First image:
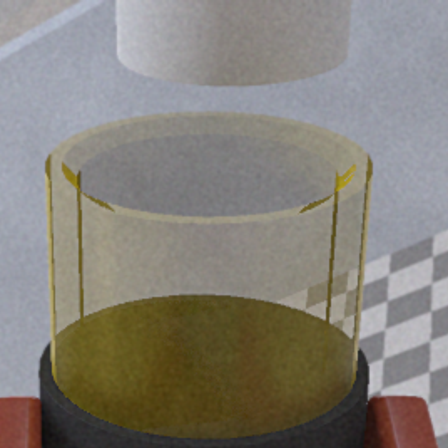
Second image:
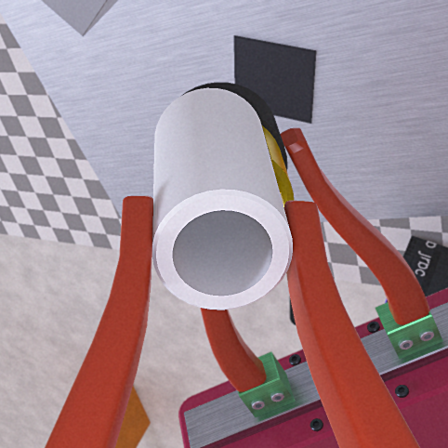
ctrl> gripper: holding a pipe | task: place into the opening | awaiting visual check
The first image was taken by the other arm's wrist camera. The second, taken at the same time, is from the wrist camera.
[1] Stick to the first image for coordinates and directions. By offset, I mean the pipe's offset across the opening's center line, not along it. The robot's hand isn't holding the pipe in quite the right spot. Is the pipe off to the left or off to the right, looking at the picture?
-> It's off to the right.
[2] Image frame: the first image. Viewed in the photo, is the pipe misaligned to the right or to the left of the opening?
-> Right
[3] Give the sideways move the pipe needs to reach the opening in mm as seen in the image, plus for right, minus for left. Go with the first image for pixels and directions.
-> -2.4 mm
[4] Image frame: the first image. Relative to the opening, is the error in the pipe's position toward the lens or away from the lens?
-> Away from the lens
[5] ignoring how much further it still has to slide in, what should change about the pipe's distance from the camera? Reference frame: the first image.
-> make it closer
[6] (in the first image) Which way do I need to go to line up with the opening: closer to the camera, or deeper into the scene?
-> Closer to the camera.
